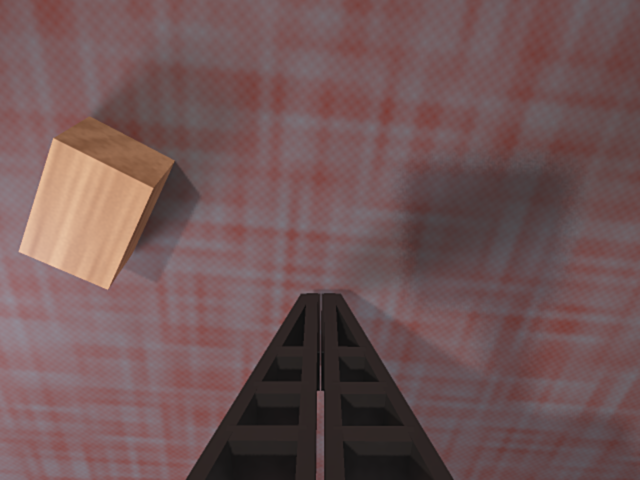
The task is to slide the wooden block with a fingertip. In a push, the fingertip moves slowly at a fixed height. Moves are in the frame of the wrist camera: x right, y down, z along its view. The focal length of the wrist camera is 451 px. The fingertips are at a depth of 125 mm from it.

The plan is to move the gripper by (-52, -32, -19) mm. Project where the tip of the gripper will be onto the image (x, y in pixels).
(99, 186)

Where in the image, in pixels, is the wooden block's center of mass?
(98, 205)

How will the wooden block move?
It slides, and turns counterclockwise by about 30° (seen from above).

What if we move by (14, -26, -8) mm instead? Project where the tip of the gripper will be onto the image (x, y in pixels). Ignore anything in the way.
(375, 218)
